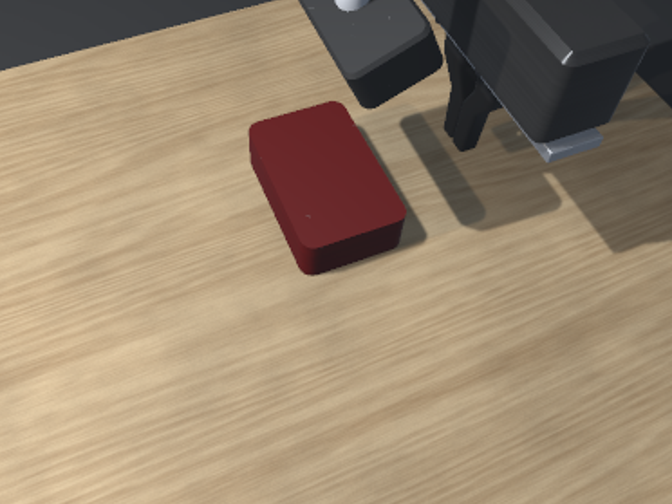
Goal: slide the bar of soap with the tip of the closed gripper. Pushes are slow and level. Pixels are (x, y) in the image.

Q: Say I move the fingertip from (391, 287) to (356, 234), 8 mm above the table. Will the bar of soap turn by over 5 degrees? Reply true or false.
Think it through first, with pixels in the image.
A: In the image, it goes mostly up.
The center of mass is at (323, 184). Projected to the push's height, it's at (322, 188).
The push's line passes through the center of mass.
Pushing up, through the center of mass, slides it with almost no turn.
Answer: false
